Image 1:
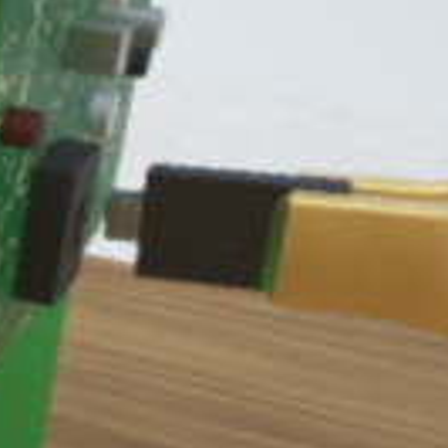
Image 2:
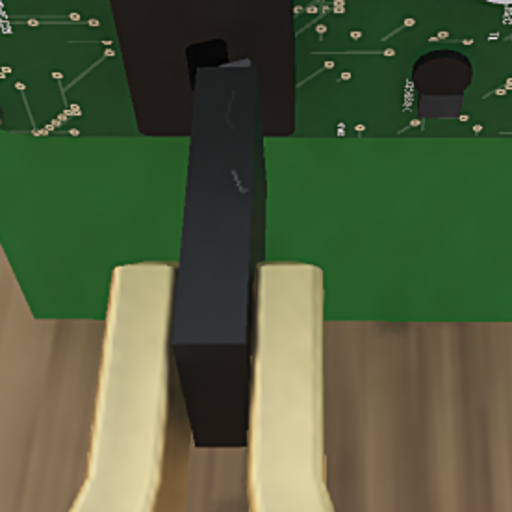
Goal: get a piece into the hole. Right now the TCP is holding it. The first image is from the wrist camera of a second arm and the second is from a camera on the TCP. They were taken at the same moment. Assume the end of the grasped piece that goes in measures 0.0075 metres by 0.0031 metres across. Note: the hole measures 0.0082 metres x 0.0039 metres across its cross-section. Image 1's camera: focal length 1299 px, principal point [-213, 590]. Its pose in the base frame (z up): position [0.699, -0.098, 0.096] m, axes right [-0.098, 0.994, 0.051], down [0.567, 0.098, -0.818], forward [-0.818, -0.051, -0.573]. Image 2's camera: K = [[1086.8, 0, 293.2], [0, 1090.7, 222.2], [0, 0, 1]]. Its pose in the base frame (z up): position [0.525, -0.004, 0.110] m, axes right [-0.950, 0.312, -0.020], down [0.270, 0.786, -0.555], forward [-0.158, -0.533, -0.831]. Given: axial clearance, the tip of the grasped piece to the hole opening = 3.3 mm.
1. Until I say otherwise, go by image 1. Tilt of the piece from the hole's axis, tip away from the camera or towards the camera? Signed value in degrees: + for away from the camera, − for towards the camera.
1
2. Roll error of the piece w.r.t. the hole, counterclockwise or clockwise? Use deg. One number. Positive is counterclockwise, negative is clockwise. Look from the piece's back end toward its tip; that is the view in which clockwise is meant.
1
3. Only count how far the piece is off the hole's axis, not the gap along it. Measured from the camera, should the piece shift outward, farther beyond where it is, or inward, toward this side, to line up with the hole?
Inward
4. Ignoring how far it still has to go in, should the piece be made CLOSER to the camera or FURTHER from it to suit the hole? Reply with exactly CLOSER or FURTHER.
CLOSER
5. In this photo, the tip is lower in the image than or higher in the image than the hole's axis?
Higher
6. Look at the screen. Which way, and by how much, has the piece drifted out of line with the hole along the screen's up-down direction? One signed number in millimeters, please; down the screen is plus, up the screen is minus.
-2.0 mm
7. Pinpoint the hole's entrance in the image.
[78, 225]
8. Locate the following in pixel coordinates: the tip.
[106, 216]
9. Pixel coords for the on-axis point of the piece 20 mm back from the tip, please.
[250, 231]
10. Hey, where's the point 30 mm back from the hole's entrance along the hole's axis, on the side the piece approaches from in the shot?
[292, 268]
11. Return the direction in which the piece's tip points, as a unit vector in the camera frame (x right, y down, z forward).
[-0.91, -0.20, 0.36]
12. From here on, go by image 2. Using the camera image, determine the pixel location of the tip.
[236, 88]
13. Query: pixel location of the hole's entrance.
[208, 69]
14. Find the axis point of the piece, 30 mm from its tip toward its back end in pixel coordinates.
[219, 378]
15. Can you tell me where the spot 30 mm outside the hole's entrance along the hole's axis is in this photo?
[184, 361]
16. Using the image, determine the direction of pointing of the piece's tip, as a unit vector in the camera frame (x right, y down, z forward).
[0.01, -0.78, 0.62]
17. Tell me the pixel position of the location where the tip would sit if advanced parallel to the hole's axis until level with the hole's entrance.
[238, 60]
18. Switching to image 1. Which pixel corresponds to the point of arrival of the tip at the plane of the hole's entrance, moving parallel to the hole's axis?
[84, 212]
